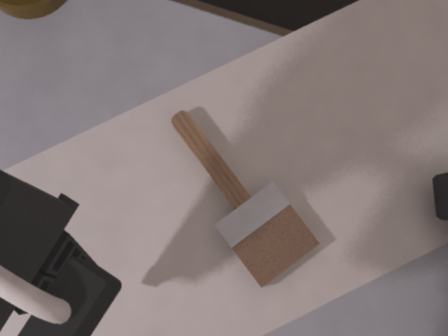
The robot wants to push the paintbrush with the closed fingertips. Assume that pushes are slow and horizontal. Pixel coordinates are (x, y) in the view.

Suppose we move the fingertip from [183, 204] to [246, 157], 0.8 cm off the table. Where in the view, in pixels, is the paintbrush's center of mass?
[248, 209]

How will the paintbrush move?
It slides, and turns clockwise by about 30° (seen from above).
